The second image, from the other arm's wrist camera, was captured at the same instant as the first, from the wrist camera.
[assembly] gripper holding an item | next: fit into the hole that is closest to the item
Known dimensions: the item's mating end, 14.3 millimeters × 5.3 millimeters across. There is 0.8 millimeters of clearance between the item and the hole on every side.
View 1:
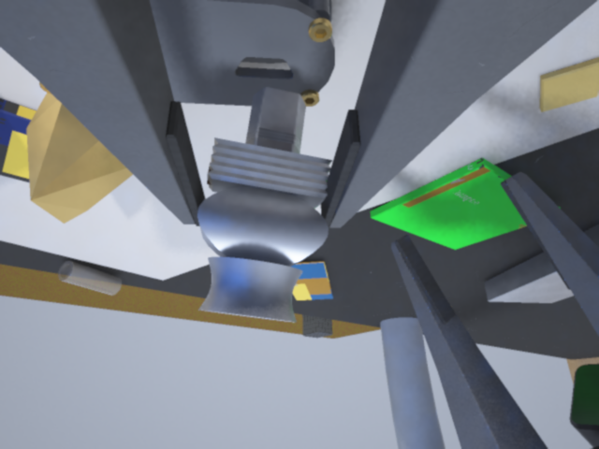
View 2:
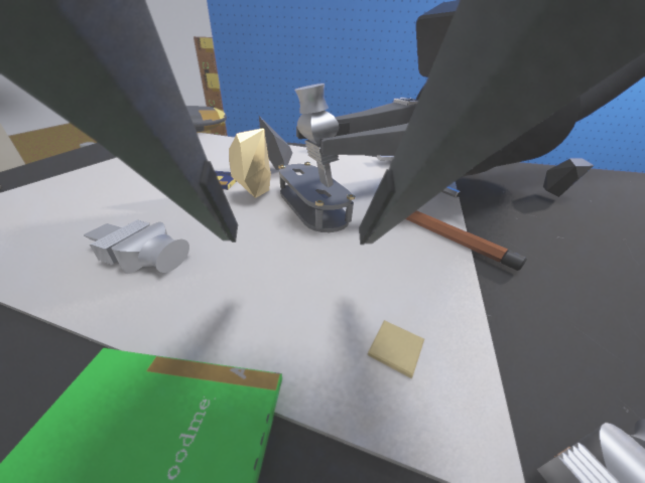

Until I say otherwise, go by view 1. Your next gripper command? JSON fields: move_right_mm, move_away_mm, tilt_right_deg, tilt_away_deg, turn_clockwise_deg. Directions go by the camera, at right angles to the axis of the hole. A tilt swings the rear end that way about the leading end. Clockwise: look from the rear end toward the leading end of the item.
{"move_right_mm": -4.6, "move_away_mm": -0.3, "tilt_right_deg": 7, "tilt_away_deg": -11, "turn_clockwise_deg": -6}
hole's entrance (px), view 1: (264, 68)
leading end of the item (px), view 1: (281, 95)
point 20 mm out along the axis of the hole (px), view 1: (263, 128)
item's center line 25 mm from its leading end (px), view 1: (267, 184)
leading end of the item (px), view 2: (327, 183)
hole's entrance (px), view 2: (324, 193)
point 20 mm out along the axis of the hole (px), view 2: (325, 165)
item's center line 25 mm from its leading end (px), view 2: (320, 145)
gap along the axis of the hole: 8.9 mm
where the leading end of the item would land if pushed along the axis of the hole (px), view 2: (326, 196)
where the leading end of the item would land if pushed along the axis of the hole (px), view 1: (281, 69)
